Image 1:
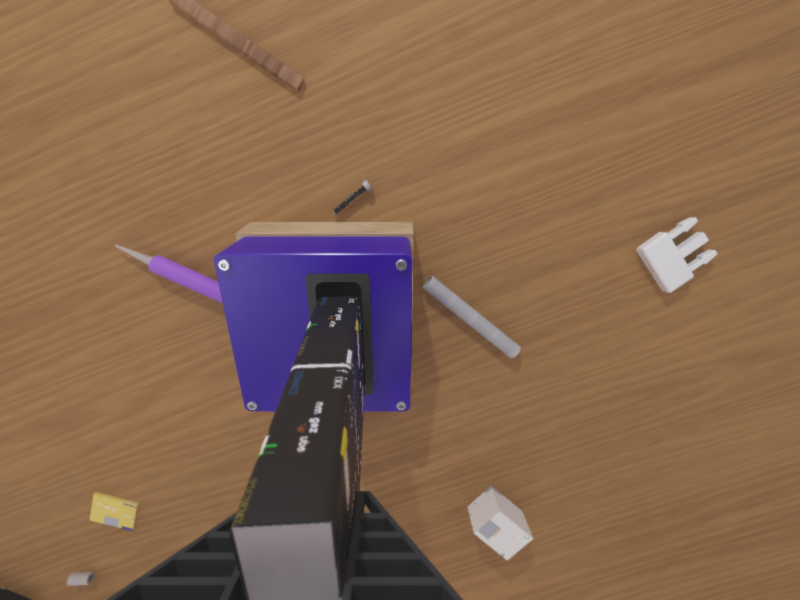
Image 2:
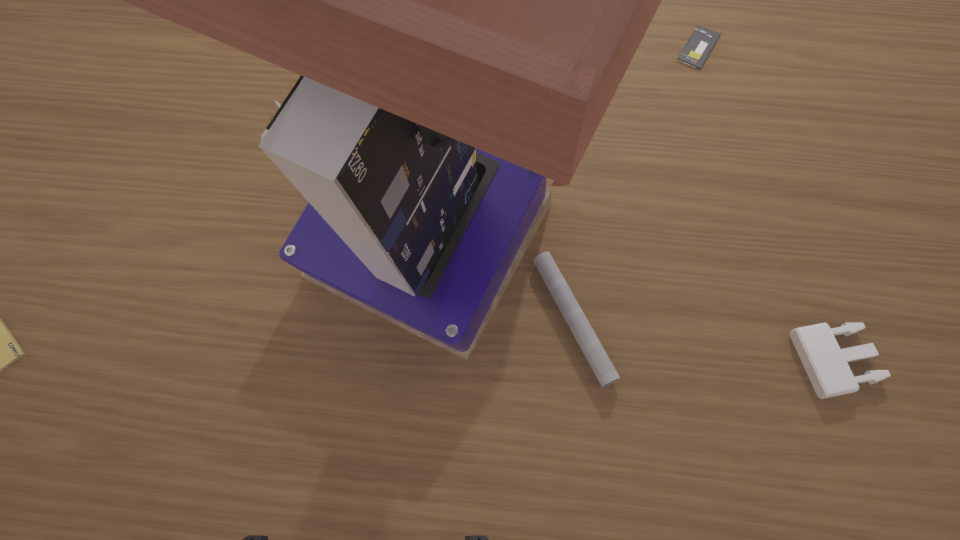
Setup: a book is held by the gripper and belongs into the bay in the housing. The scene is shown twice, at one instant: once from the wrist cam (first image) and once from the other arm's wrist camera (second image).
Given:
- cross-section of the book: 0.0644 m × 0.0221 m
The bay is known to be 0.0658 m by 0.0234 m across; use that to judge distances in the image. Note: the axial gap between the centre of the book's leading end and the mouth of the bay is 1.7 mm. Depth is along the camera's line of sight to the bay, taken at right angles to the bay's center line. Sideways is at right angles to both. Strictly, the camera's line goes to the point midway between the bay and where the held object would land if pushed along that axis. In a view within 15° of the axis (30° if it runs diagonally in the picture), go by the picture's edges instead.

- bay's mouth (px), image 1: [341, 339]
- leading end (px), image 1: [342, 351]
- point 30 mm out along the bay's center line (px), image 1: [332, 371]
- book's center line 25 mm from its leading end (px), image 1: [337, 377]
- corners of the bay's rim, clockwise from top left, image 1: [314, 282], [360, 282], [365, 388], [325, 388]
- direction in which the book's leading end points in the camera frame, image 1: [-0.06, -0.38, 0.92]
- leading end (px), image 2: [428, 226]
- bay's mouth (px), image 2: [435, 215]
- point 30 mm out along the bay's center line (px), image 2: [423, 190]
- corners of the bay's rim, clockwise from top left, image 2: [445, 148], [488, 166], [424, 286], [381, 265]
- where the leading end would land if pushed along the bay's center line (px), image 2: [428, 227]
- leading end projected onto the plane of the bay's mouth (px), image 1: [342, 349]

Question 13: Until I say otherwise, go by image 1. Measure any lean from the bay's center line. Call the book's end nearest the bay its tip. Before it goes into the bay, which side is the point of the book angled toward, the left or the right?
It's angled toward the left.

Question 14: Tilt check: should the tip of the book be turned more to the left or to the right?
right

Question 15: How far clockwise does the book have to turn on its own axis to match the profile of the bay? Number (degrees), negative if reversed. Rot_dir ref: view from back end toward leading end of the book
0

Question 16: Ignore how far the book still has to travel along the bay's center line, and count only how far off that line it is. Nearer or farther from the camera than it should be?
farther

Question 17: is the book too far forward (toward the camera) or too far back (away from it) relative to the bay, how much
too far back, 6.6 mm

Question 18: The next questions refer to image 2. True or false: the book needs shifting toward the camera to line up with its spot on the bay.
False
